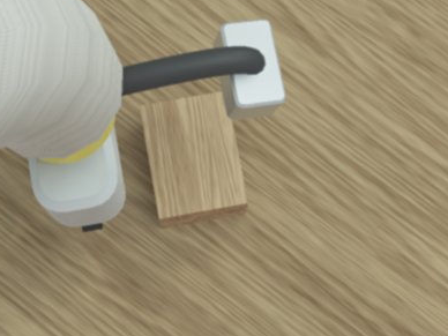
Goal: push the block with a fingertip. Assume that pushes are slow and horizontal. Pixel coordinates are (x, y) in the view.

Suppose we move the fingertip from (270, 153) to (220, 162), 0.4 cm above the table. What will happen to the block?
It slides along with almost no turn.
